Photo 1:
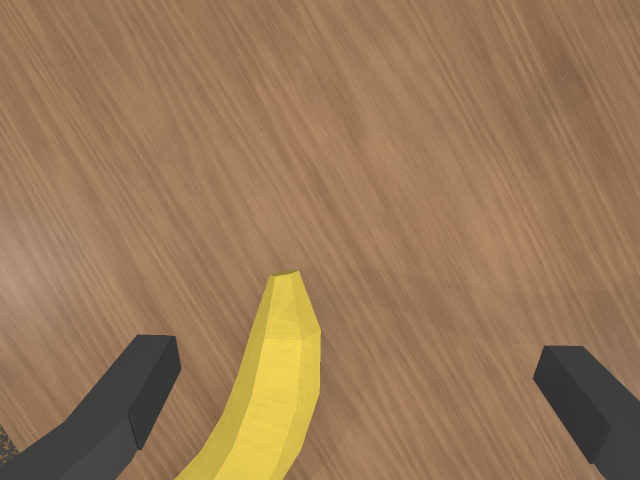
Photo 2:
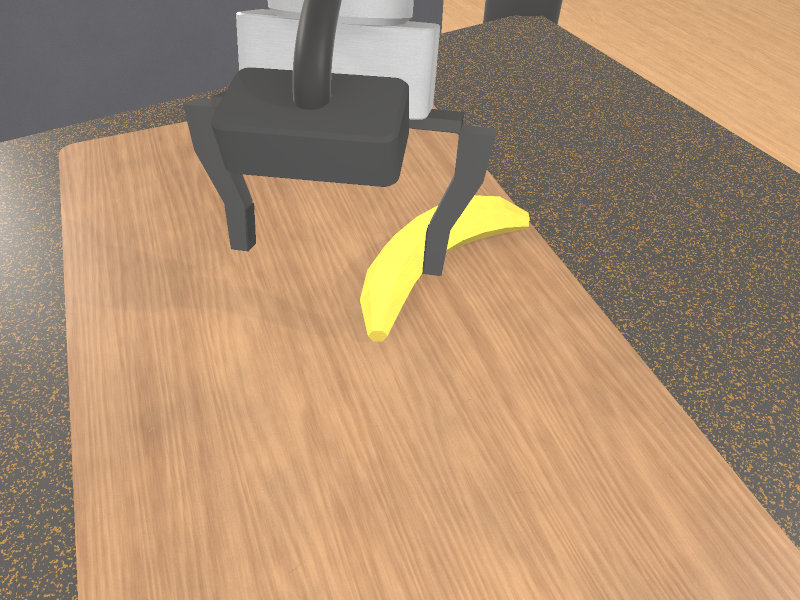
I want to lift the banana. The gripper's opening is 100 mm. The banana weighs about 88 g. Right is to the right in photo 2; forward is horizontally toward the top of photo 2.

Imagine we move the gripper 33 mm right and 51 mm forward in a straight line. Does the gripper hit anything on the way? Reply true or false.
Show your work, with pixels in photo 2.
Path of the gripper's tip: (336, 258) to (395, 201)
Height above the table: 53 mm to 53 mm
Nothing is in the way.
Answer: false
